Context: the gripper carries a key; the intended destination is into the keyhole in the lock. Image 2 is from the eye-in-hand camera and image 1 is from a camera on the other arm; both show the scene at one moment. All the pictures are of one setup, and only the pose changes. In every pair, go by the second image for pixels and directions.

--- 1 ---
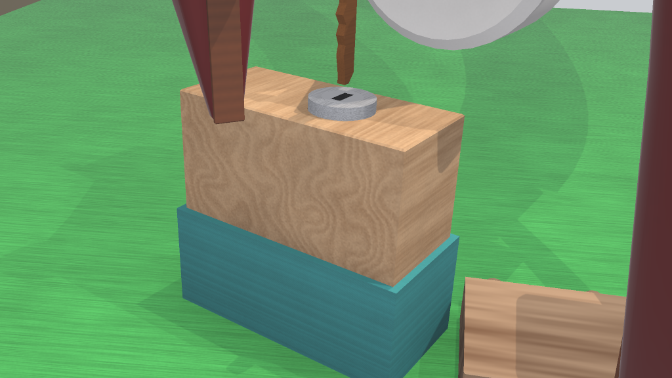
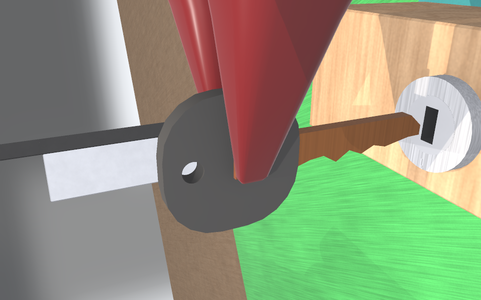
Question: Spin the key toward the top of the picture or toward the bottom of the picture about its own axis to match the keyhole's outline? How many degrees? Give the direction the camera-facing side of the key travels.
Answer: 0°

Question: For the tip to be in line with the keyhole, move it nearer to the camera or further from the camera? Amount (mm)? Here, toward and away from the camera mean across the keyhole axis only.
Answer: 0.0 mm

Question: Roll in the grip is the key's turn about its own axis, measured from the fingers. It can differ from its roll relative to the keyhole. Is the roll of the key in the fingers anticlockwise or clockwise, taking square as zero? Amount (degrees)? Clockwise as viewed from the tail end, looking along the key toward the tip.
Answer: 0°

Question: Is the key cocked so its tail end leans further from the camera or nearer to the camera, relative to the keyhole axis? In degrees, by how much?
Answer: 0°

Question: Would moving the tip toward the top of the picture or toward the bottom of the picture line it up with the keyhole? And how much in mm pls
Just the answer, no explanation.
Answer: 0.0 mm

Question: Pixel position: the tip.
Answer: (414, 127)

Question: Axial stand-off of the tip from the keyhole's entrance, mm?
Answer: 4.3 mm

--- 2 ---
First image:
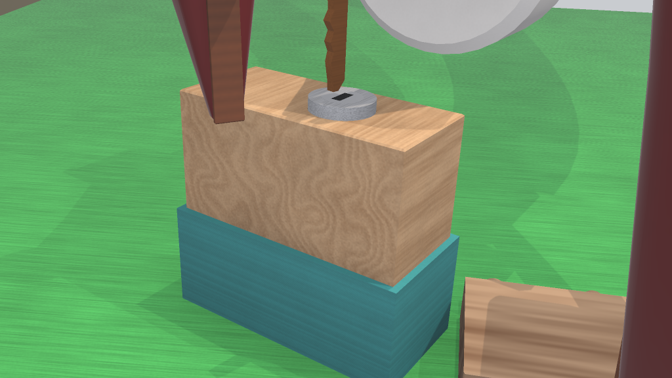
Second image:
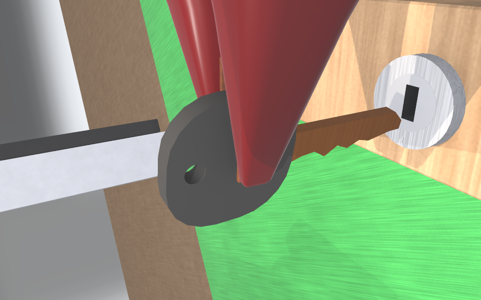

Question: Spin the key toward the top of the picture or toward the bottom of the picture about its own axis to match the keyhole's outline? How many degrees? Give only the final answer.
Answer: 11° up

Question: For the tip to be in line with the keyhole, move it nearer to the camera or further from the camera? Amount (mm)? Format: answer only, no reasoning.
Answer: 2.6 mm nearer

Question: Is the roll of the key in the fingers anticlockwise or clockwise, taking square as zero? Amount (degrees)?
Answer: 11° clockwise

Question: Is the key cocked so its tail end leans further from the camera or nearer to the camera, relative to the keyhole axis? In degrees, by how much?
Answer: 0°

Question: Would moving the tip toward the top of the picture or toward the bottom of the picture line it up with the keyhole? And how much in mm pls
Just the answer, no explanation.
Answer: 3.4 mm up

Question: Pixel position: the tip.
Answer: (395, 121)

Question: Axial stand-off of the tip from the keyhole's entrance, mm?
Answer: 2.9 mm

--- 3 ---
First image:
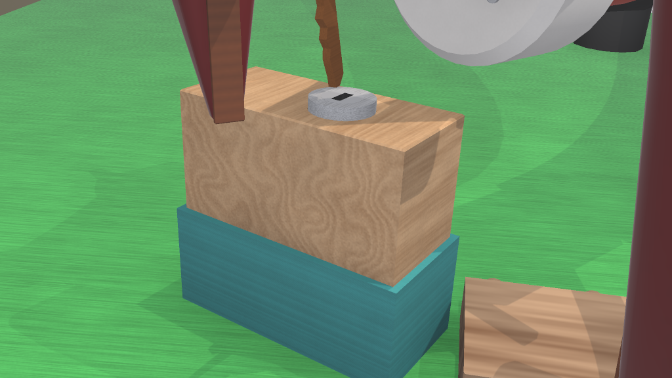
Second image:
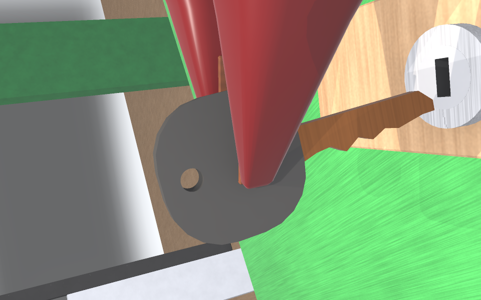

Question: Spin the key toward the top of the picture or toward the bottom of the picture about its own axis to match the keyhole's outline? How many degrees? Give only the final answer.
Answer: 0°

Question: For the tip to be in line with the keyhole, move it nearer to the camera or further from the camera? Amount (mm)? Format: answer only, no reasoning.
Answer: 0.0 mm

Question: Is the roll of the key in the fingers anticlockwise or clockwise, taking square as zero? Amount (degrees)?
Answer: 18° anticlockwise

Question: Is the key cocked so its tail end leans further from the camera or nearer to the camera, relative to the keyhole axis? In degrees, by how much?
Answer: 6° further

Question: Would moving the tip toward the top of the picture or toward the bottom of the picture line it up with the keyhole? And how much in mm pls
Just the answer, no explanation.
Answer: 5.2 mm up

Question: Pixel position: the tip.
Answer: (428, 105)

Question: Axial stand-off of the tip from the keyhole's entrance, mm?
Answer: 4.7 mm

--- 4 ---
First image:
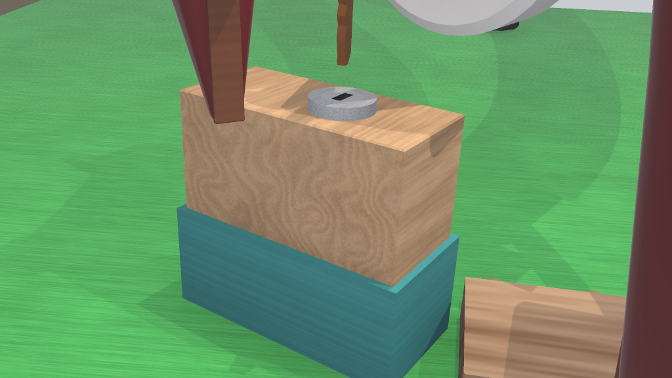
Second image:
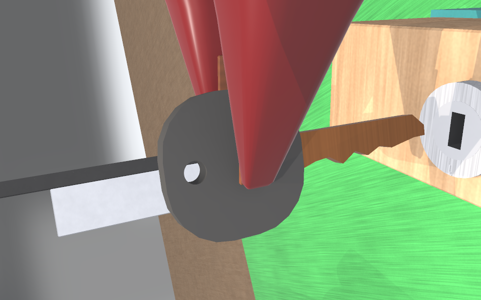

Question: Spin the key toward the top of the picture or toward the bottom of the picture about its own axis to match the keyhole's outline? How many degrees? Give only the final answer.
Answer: 13° down

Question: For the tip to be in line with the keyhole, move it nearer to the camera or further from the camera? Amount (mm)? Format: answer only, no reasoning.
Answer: 0.8 mm nearer

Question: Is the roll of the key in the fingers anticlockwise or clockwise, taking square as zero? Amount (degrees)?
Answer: 18° anticlockwise

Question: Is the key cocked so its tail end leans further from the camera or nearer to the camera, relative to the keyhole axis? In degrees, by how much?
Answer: 0°

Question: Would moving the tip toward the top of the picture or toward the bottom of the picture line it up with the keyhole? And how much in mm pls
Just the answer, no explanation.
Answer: 1.7 mm down

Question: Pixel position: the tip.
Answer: (419, 129)

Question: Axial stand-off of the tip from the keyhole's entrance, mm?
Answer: 9.7 mm
